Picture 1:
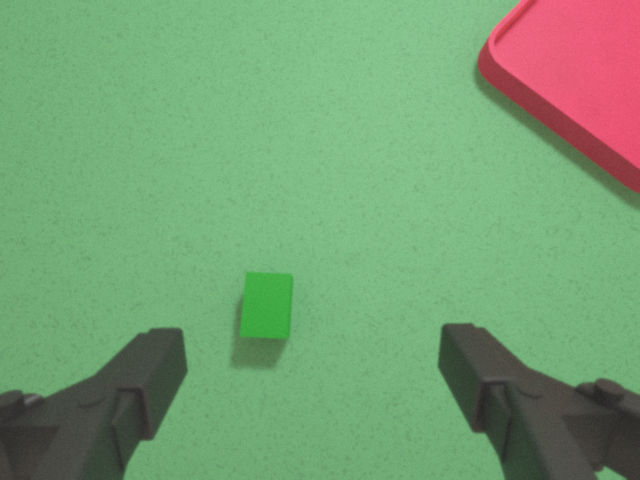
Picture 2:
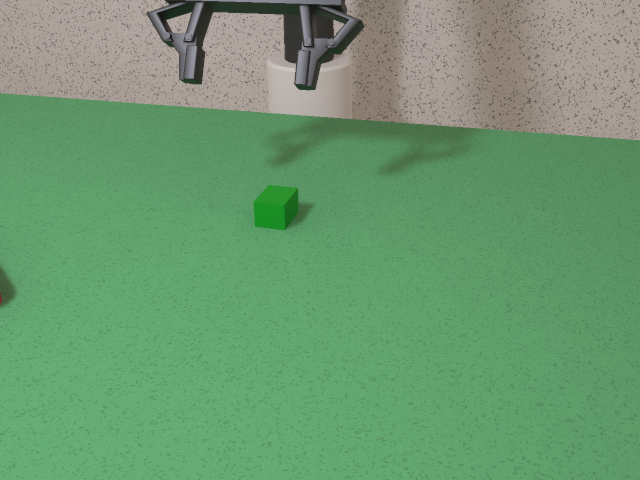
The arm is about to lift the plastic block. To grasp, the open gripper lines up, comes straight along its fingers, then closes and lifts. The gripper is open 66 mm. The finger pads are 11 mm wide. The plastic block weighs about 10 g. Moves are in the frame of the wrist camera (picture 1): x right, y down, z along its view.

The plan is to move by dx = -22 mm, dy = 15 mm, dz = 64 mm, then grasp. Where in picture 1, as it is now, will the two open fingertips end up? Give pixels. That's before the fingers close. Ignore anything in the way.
(188, 341) and (340, 338)

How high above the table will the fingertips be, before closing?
22 mm

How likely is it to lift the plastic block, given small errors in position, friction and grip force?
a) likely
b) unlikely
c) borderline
b

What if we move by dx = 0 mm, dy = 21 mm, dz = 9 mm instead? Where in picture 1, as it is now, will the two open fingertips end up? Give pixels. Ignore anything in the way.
(199, 413) and (429, 408)
